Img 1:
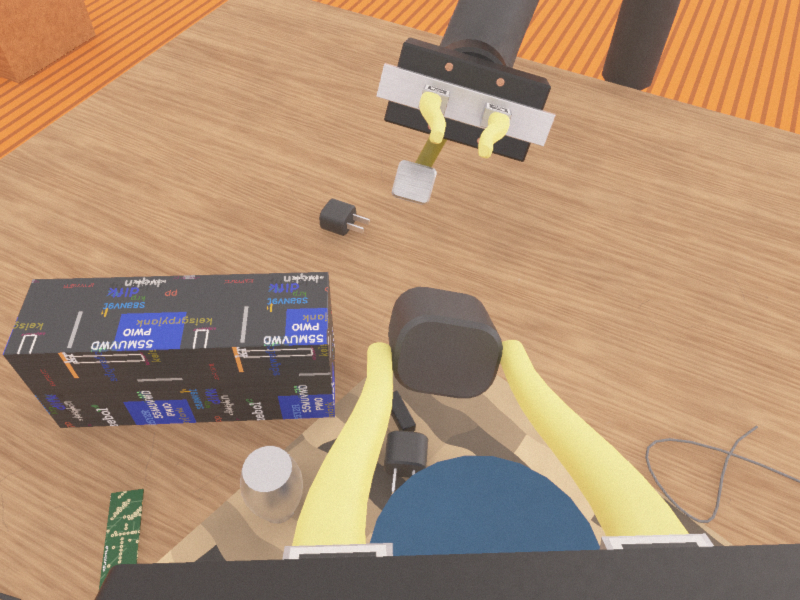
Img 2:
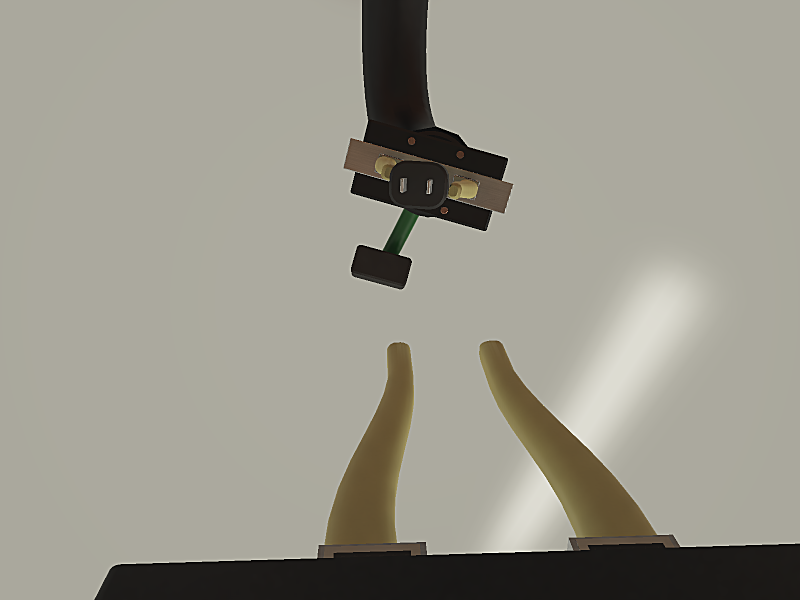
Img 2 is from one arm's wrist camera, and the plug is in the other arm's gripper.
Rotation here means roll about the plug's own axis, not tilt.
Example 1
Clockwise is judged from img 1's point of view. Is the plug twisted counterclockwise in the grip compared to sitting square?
No

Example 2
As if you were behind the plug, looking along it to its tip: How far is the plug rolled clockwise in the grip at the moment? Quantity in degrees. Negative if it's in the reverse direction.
12

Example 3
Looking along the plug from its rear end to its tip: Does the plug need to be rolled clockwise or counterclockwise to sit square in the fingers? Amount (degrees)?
Counterclockwise, 12 deg

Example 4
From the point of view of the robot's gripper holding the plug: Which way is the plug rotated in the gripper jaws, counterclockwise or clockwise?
Clockwise
